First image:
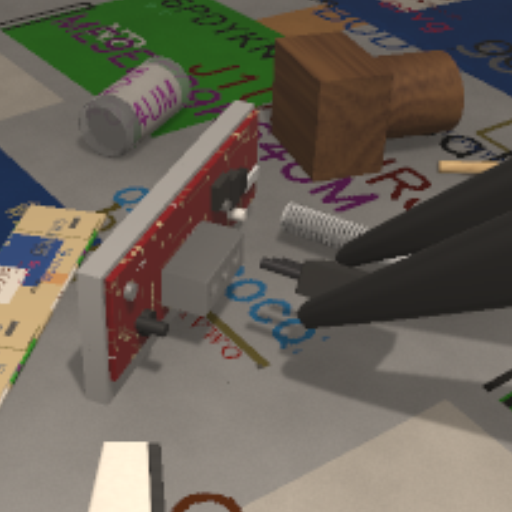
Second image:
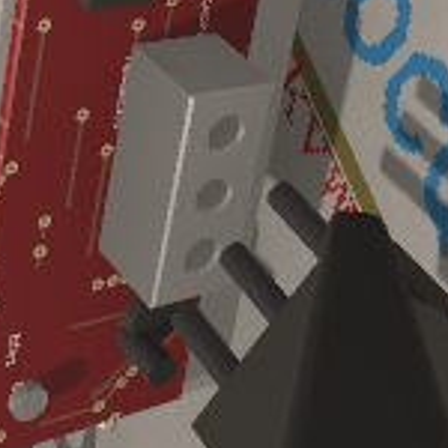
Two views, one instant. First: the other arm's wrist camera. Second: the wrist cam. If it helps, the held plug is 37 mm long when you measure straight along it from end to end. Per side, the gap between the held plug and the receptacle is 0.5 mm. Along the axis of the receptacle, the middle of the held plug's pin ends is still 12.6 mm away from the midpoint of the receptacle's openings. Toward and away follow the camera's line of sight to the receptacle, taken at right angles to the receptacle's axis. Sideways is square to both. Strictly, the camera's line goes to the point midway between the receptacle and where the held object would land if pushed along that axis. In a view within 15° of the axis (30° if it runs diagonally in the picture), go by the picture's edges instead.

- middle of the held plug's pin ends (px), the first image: (272, 262)
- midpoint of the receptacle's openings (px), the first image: (225, 273)
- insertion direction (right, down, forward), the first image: [-0.91, -0.27, 0.32]
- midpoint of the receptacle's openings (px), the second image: (214, 196)
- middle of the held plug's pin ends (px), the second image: (232, 254)
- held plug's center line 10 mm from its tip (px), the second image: (283, 315)
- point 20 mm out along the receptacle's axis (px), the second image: (314, 295)
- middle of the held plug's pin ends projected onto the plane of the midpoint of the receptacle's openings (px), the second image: (171, 192)
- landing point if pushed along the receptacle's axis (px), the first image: (228, 251)

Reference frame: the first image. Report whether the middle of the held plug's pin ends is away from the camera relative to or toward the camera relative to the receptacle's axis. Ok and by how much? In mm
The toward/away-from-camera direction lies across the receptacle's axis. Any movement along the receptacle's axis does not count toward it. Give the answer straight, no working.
toward, 2.2 mm

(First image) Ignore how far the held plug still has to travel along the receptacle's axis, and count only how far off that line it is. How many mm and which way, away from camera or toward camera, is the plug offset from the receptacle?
2.2 mm toward the camera.

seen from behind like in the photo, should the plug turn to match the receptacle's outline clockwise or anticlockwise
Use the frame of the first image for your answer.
anticlockwise

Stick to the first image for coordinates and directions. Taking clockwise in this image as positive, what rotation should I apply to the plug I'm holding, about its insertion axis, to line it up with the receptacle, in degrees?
-32°

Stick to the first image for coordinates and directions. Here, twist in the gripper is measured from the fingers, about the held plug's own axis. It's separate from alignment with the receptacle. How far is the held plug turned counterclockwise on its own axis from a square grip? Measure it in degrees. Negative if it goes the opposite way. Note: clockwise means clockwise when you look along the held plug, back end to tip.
-32

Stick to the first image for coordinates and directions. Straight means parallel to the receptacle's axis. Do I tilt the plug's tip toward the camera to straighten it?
Yes.

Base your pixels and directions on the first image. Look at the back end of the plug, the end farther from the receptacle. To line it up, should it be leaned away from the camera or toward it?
Away

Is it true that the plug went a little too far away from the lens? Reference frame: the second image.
No

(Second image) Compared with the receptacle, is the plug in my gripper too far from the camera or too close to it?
It's too close to the camera.
